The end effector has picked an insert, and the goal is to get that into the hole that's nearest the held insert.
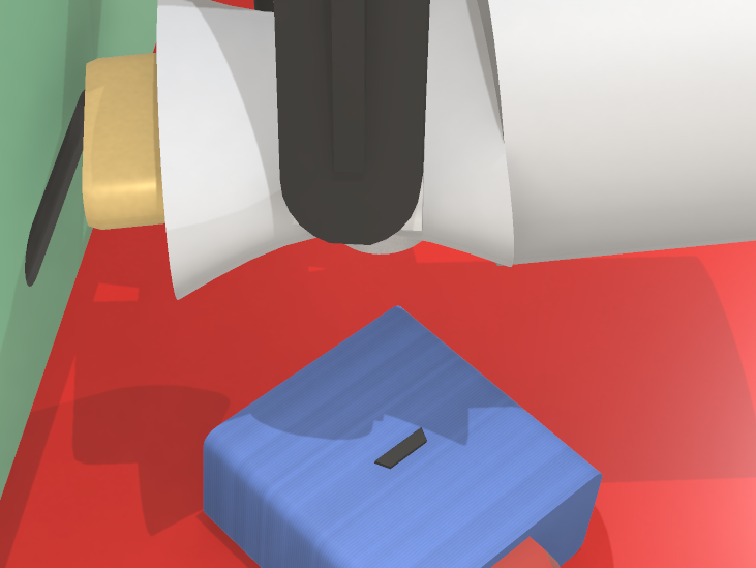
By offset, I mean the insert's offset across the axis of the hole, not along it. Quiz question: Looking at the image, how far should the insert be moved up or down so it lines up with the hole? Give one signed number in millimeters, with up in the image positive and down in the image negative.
-5.1 mm
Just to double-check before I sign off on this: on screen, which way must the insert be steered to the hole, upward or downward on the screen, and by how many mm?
Downward, 5.1 mm
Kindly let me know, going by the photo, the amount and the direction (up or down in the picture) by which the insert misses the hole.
Up, 5.1 mm
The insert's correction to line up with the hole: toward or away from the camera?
Away
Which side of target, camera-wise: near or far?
Near.
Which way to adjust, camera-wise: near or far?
Far.
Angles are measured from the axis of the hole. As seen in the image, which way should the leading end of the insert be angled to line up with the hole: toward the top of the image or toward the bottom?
top
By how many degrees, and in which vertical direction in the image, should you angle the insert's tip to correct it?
14° up
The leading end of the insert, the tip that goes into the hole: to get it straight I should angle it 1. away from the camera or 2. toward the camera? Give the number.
1
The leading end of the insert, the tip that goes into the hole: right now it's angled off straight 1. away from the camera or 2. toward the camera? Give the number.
2
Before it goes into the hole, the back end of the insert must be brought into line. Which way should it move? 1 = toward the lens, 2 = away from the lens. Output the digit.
1
